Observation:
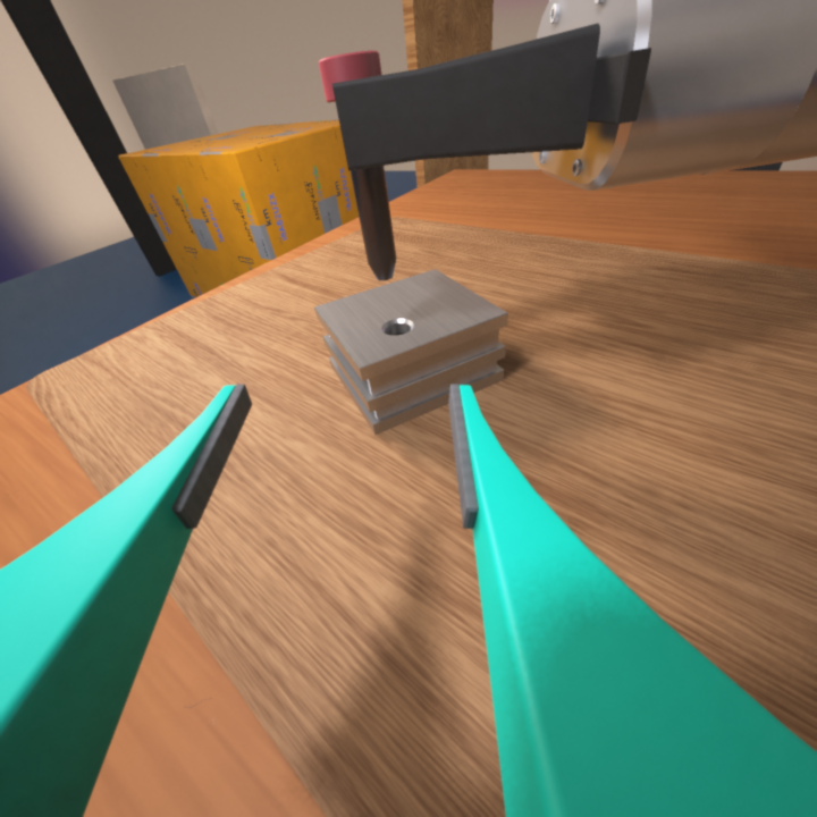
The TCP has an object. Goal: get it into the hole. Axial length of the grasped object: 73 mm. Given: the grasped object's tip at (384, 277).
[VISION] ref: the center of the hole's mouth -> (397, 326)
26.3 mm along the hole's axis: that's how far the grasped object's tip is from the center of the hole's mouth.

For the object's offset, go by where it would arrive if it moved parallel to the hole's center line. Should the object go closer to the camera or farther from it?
Farther
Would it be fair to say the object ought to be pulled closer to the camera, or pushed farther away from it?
pushed
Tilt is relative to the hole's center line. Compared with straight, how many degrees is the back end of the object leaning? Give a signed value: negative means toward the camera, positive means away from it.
+2.5°
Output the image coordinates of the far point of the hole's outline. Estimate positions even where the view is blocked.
(396, 320)
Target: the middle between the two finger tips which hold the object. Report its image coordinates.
(343, 126)
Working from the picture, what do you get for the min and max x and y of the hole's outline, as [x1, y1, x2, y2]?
[384, 320, 410, 333]
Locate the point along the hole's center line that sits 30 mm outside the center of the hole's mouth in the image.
(389, 267)
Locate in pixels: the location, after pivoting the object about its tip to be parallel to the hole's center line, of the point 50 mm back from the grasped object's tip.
(364, 142)
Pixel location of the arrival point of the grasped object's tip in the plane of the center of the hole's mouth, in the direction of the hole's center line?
(392, 329)
